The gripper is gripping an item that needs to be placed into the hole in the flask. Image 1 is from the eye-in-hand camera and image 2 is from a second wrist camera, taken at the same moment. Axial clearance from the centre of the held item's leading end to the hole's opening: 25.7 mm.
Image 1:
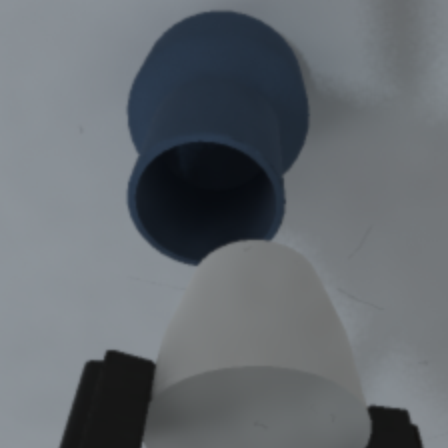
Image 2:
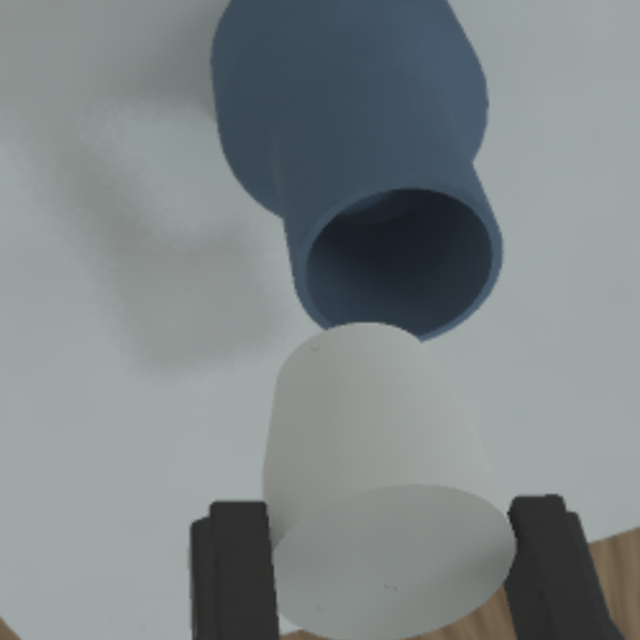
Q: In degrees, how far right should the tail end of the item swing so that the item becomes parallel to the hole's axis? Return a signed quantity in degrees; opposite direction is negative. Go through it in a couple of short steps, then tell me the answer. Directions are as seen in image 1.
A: Leading end at [255, 291]
30 mm back along its center line: [255, 424]
If it were straight, that would be at [255, 424]
The difference has a component of 0.0 px left
At about 7.31 px/mm, that's 0.0 / 7.31 = 0.0 mm
Its tail end leans asin(0.0 / 30) = 0° that way
Answer: 0
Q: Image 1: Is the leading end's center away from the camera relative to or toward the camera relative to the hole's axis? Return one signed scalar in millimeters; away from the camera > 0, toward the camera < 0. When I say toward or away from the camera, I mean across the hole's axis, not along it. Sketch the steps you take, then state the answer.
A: Image 1: leading end at [255, 291], hole at [205, 205]
Image 2: leading end at [355, 384], hole at [399, 268]
Let g be the gap along the axis, d the offset away from image 1's camera, and s the offset to the right in image 1
s ≈ 10.7 mm
In image 1 it looks 14.2 mm out along the axis: 0.53 g + 0.85 d - 0.07 s = 14.2
In image 2 it looks 14.0 mm out along the axis: 0.63 g - 0.77 d - 0.09 s = 14.0
Solving: g = 25.7 mm, d = 1.6 mm
Answer: 1.6
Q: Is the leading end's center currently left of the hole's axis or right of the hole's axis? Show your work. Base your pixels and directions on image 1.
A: Leading end at [255, 291], hole at [205, 205]
Gap along the axis ≈ 25.7 mm
Pushed straight in, it lands at [255, 215]
Its miss has a component of 50.3 px right
Scale that way ≈ 4.72 px/mm
Offset = 50.3 / 4.72 = 10.7 mm
Answer: Right
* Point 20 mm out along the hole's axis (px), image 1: [197, 261]
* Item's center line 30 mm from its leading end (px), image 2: [388, 552]
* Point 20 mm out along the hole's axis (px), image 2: [423, 352]
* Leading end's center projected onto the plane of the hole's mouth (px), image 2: [332, 272]
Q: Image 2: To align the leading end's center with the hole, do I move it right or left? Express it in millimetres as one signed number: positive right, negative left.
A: 10.5
